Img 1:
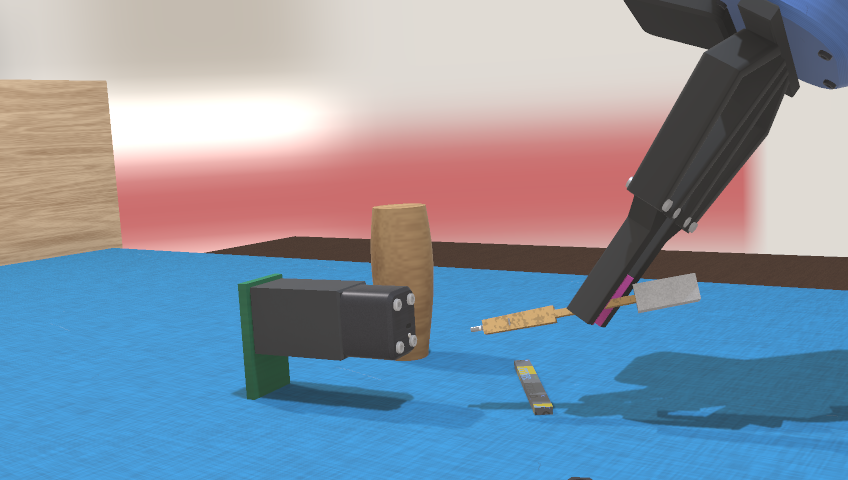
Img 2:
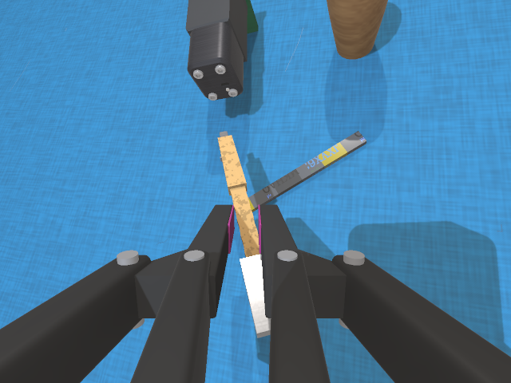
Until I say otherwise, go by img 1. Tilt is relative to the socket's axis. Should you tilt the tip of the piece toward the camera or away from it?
away
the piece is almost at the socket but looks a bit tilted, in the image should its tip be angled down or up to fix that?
its tip should be angled up.
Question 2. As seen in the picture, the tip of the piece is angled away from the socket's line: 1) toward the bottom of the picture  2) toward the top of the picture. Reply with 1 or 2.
1
